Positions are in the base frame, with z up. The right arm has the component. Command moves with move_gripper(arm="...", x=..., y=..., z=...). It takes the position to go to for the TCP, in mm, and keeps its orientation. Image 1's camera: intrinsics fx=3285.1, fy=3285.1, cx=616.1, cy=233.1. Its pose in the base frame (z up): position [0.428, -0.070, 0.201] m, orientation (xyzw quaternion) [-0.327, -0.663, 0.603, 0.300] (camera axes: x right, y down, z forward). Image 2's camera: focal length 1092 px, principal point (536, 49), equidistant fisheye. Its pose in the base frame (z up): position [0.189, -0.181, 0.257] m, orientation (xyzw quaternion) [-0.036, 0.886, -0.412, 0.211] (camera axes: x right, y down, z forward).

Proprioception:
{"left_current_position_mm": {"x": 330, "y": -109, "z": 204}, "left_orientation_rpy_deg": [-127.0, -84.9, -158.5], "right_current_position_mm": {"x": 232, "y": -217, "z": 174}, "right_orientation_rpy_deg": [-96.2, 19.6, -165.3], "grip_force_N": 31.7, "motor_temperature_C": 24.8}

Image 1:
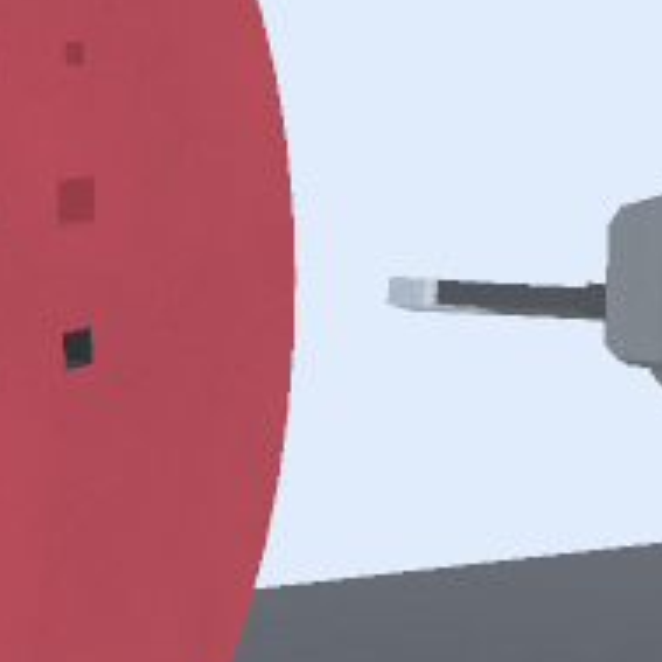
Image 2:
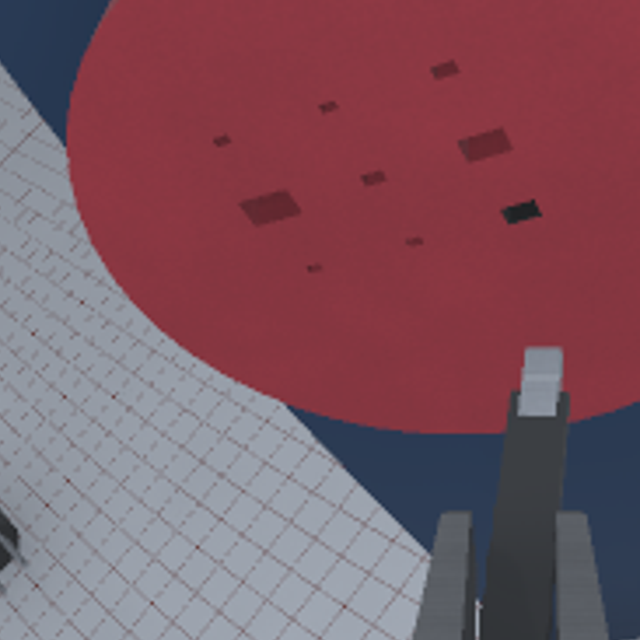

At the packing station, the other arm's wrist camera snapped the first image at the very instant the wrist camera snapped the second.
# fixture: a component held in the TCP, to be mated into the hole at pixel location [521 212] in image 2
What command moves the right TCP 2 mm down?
move_gripper(arm="right", x=232, y=-217, z=172)
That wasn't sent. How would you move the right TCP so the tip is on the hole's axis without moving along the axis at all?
move_gripper(arm="right", x=236, y=-216, z=169)
